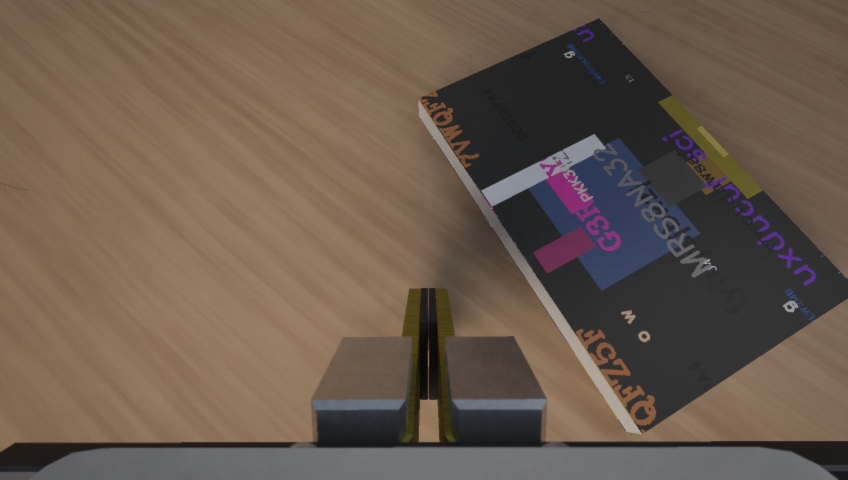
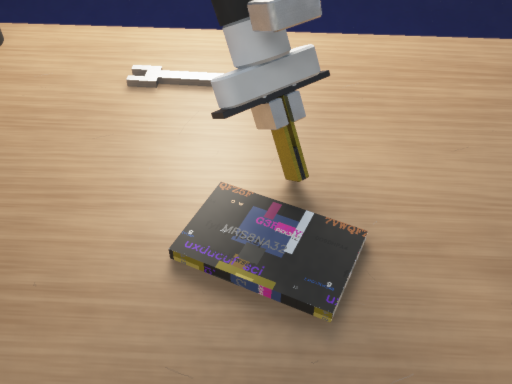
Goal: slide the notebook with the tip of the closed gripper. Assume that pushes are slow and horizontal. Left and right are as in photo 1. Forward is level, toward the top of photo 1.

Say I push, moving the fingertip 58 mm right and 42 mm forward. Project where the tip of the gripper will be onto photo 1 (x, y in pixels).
[579, 210]

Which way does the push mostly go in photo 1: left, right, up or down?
right

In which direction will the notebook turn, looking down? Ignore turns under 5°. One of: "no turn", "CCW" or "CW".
no turn
